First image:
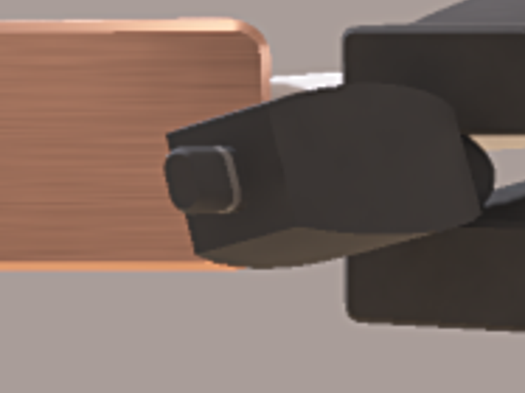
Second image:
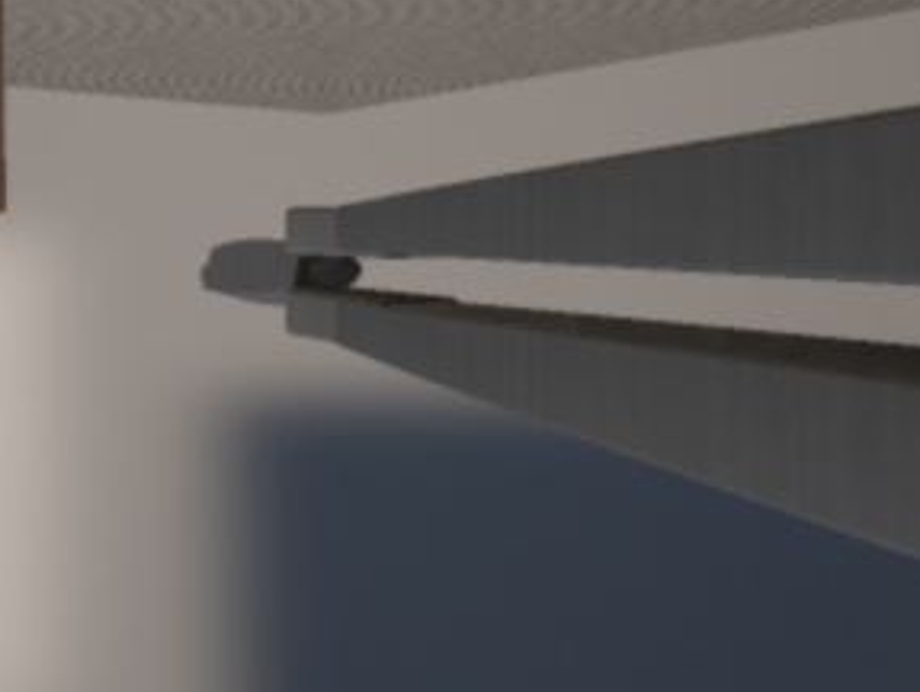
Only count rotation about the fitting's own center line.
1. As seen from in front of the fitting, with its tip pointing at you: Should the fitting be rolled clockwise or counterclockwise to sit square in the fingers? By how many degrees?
Clockwise, 16°
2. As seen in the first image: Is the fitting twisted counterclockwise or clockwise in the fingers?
Counterclockwise
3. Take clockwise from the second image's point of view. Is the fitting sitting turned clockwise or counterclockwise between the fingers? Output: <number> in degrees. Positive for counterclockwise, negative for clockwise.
-16
